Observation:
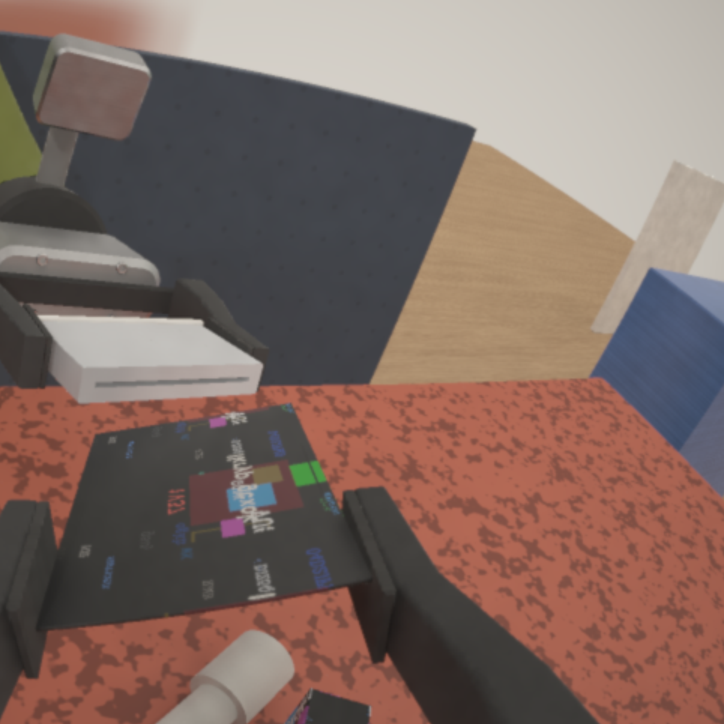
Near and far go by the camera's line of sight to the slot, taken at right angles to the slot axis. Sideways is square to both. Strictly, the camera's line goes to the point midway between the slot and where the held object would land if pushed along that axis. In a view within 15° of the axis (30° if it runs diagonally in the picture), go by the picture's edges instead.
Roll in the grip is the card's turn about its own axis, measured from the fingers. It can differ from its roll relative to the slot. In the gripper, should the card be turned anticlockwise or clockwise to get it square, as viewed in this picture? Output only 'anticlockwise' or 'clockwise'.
clockwise
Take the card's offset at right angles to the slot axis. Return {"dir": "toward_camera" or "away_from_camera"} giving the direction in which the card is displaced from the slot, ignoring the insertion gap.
{"dir": "toward_camera"}
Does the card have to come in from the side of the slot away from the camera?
No
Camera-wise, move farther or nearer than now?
Farther
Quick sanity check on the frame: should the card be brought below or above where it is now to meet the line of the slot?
Above
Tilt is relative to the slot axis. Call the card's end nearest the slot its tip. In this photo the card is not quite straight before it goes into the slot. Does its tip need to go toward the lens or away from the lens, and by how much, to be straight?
Toward the lens, 31°
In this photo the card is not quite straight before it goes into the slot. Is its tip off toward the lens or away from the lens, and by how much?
Away from the lens, 31°
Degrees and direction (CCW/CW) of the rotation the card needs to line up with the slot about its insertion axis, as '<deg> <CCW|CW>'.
21 CW
